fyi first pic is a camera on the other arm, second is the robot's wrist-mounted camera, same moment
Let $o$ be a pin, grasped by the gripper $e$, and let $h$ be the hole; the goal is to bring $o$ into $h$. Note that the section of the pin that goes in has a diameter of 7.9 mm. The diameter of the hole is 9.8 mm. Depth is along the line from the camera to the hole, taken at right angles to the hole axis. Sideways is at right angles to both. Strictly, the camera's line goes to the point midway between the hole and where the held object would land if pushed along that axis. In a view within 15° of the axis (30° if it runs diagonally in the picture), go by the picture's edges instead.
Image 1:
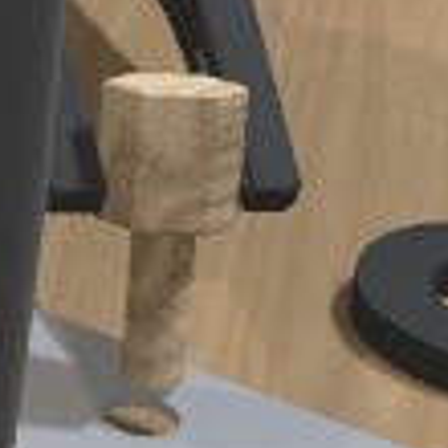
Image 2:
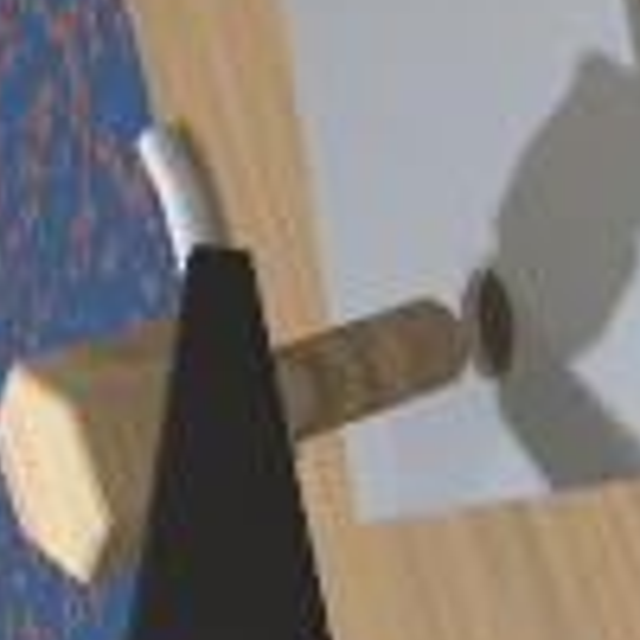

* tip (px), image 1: (151, 380)
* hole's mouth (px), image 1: (141, 415)
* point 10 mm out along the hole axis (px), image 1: (153, 347)
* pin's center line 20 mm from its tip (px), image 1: (164, 223)
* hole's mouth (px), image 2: (486, 324)
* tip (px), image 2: (435, 341)
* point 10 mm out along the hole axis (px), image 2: (378, 337)
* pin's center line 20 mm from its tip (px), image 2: (238, 411)
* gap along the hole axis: 4.8 mm
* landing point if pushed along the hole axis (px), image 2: (487, 334)
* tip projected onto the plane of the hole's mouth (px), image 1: (146, 413)
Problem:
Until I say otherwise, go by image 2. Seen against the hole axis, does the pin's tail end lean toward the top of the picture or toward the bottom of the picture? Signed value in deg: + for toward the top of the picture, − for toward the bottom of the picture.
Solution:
-11
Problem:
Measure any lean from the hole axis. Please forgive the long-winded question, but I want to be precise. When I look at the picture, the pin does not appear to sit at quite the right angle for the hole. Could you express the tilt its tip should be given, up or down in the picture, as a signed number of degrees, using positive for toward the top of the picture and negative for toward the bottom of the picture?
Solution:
-11°
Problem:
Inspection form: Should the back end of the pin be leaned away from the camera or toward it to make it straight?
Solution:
The back end should be leaned 12° away from the camera.
